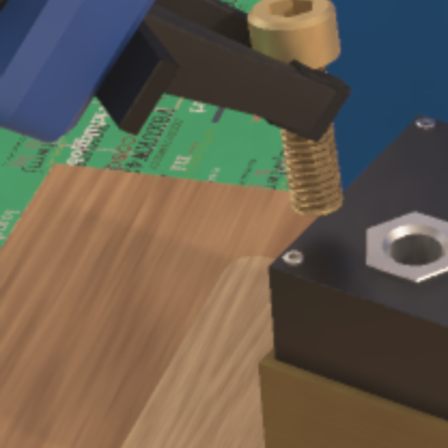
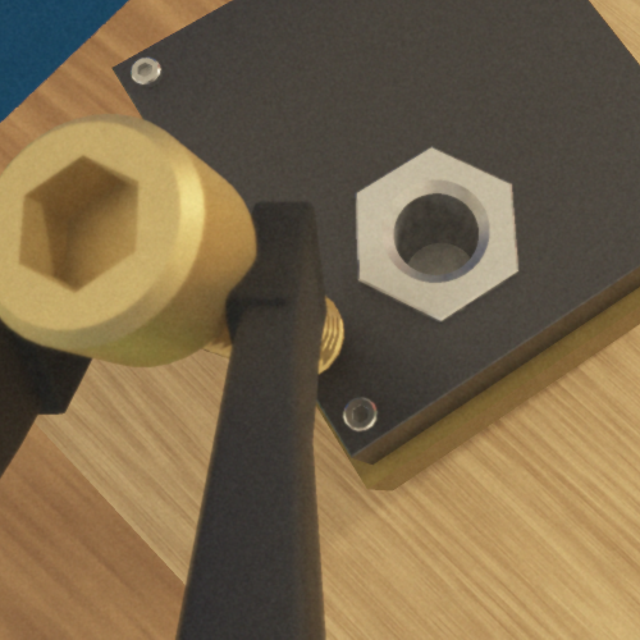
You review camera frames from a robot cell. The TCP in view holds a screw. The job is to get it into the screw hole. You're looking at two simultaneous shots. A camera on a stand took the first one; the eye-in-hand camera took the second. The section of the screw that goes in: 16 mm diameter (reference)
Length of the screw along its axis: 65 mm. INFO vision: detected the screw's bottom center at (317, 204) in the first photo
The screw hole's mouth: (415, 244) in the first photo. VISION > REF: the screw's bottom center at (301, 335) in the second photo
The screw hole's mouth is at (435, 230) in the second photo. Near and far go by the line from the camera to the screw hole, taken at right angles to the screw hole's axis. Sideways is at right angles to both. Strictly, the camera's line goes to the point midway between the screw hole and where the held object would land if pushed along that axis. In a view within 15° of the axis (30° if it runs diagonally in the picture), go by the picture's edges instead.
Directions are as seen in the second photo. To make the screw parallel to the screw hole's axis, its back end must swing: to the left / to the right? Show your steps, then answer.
Bottom at (301, 335)
50 mm back along its center line: (154, 260)
If it were straight, that would be at (221, 255)
The difference has a component of 65.5 px to the left
At about 8.88 px/mm, that's 65.5 / 8.88 = 7.4 mm
Its back end leans asin(7.4 / 50) = 9° that way, so its bottom points to the right
So: Right
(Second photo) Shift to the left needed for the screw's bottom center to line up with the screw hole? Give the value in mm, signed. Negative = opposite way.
-29.4
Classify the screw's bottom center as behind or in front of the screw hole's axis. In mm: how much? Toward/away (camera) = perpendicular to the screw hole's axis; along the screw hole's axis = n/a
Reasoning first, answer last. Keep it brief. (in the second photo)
The second photo: bottom at (301, 335), screw hole at (435, 230)
The first photo: bottom at (317, 204), screw hole at (415, 244)
Let g be the gap along the axis, d the offset away from the second photo's camera, and s the offset to the right in the second photo
s ≈ -29.4 mm
In the second photo it looks -15.5 mm out along the axis: 0.3 g + 0.91 d + 0.29 s = -15.5
In the first photo it looks 12.7 mm out along the axis: 0.79 g + 0.48 d - 0.39 s = 12.7
Solving: g = 7.8 mm, d = -10.2 mm
So: 10.2 mm in front
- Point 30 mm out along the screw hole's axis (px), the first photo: (414, 164)
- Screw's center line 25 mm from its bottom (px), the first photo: (307, 131)
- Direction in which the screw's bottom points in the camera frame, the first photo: [0.02, 0.86, 0.50]
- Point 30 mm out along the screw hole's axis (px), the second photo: (429, 171)
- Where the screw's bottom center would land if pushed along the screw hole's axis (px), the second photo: (309, 342)
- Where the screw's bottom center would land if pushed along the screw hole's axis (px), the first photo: (318, 224)
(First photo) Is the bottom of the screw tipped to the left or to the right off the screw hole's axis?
Right
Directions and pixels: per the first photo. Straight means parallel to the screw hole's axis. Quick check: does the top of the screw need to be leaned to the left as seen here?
No.
